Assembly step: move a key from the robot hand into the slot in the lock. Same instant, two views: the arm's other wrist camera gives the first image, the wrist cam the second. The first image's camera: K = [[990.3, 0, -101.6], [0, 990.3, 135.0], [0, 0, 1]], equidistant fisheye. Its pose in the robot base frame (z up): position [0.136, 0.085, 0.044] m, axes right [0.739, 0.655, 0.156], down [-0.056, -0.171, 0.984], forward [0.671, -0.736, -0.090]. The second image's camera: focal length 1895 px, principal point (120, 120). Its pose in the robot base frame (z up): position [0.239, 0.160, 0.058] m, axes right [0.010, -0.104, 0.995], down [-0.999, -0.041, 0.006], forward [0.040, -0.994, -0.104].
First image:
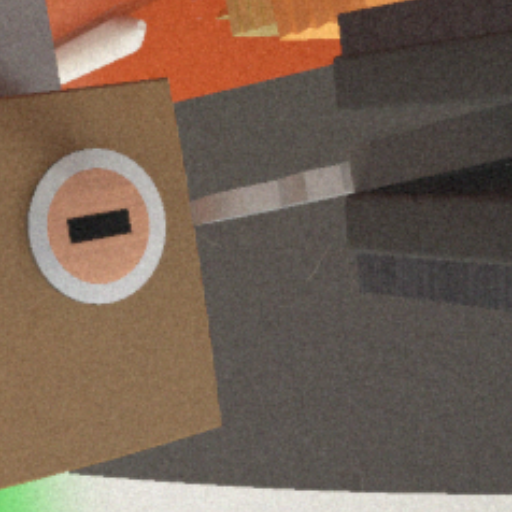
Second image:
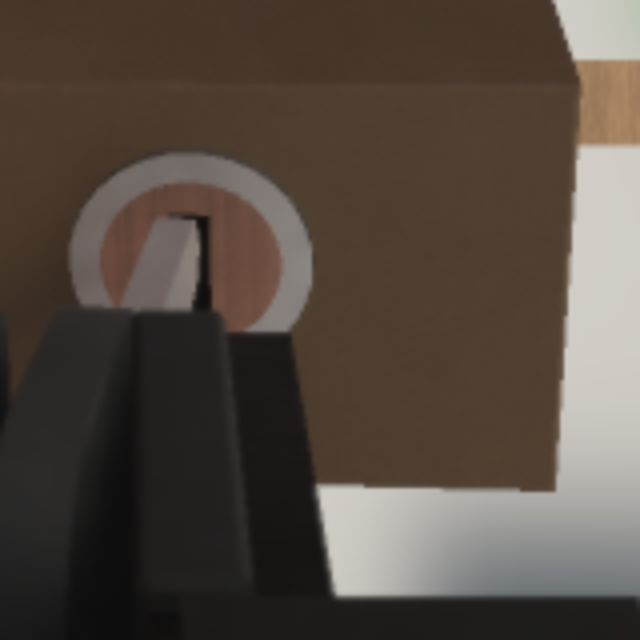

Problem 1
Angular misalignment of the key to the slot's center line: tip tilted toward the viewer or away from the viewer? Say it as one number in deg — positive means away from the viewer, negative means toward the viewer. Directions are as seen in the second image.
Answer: 5.2
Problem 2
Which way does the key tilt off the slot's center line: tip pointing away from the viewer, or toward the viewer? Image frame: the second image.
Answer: away
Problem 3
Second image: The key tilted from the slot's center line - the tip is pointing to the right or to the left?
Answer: right
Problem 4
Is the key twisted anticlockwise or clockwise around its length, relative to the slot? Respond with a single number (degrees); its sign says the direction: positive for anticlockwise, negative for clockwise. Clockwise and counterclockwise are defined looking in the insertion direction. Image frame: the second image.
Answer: -2.0
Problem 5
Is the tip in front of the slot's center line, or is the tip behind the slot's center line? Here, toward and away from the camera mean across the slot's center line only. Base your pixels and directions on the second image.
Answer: in front
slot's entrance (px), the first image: (99, 226)
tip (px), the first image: (199, 212)
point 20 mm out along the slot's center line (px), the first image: (187, 216)
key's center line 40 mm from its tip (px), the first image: (482, 145)
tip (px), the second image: (179, 258)
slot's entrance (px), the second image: (190, 264)
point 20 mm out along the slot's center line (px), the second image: (171, 398)
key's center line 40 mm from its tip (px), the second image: (78, 542)
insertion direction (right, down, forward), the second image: [0.10, -0.39, 0.92]
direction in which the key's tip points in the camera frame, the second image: [0.16, -0.29, 0.94]
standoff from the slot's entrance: 12.2 mm
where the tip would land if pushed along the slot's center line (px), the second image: (190, 186)
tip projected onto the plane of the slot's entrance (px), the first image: (146, 218)
